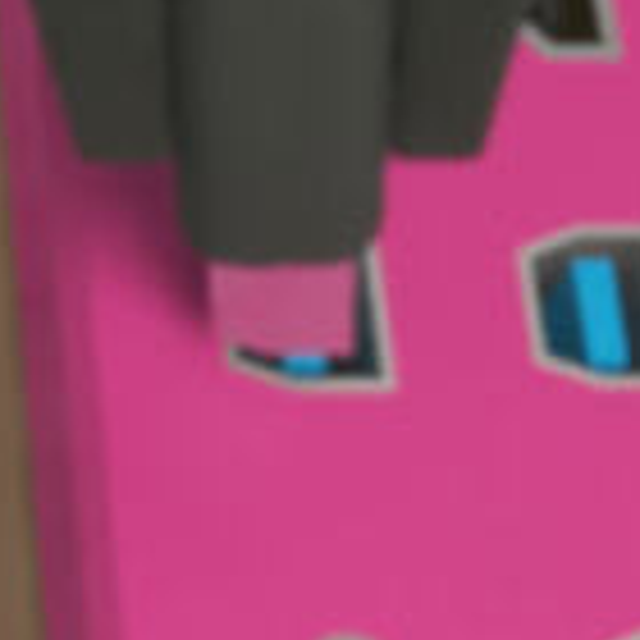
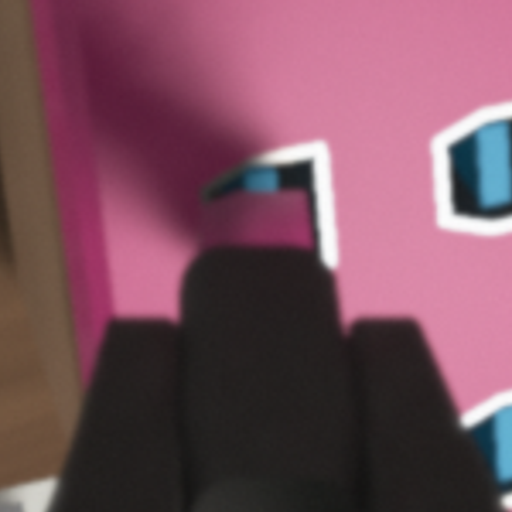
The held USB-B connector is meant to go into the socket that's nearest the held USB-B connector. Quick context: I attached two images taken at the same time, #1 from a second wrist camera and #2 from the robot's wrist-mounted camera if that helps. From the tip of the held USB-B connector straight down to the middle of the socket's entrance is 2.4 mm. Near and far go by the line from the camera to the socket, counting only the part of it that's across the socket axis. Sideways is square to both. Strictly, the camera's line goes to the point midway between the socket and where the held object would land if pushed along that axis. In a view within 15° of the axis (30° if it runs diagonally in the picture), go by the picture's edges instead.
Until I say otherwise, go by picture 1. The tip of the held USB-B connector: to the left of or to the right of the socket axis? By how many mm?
1.4 mm left

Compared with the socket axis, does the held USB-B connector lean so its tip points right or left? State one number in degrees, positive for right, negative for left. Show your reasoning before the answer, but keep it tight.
Tip at [281, 291]
20 mm back along its center line: [280, 83]
If it were straight, that would be at [372, 109]
The difference has a component of 94.1 px left
At about 20.93 px/mm, that's 94.1 / 20.93 = 4.5 mm
Its rear end leans asin(4.5 / 20) = 13° that way, so its tip points right
So: 13

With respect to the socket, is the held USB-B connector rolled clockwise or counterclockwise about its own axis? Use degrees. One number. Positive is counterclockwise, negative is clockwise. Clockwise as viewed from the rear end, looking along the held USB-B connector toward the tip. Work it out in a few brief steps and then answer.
Across its tip, its midline runs from [213, 291] to [349, 290]
Matched to the socket, that would run from [213, 298] to [349, 284]
So it's rolled about 6° clockwise
So: -6

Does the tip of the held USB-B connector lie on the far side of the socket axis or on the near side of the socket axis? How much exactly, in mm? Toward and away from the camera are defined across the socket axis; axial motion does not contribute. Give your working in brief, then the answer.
Picture 1: tip at [281, 291], socket at [303, 307]
Picture 2: tip at [251, 241], socket at [267, 217]
Let g be the gap along the axis, d the offset away from picture 1's camera, and s the offset to the right in picture 1
s ≈ -1.4 mm
In picture 1 it looks 0.3 mm out along the axis: 0.48 g + 0.88 d + 0.01 s = 0.3
In picture 2 it looks 0.9 mm out along the axis: 0.53 g - 0.54 d + 0.65 s = 0.9
Solving: g = 2.4 mm, d = -1.0 mm
So: 1.0 mm to the near side
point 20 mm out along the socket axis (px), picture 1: [394, 131]
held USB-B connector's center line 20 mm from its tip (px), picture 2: [262, 385]
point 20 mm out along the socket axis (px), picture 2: [348, 369]
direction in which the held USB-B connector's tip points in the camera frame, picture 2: [0.00, -0.28, 0.96]
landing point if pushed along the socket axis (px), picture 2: [243, 224]
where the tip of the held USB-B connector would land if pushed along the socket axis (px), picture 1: [271, 310]
